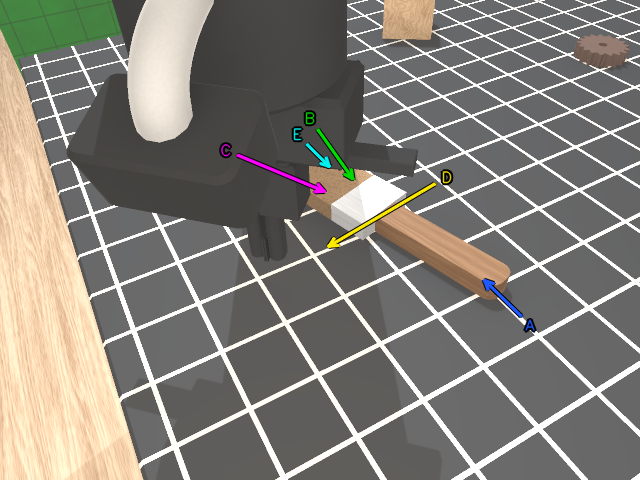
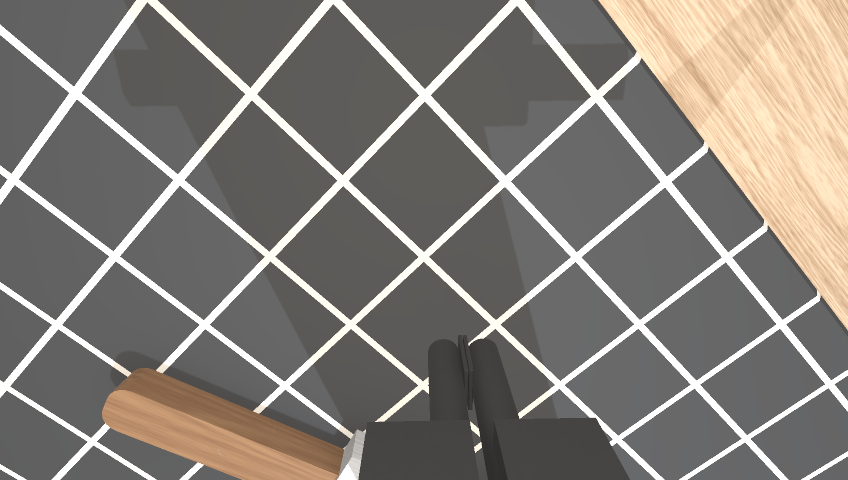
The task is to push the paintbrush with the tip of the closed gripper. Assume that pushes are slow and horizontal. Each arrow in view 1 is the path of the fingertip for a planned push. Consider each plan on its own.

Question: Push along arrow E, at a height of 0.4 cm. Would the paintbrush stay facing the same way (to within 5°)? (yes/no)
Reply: yes

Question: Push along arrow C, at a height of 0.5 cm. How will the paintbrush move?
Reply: It slides along with almost no turn.
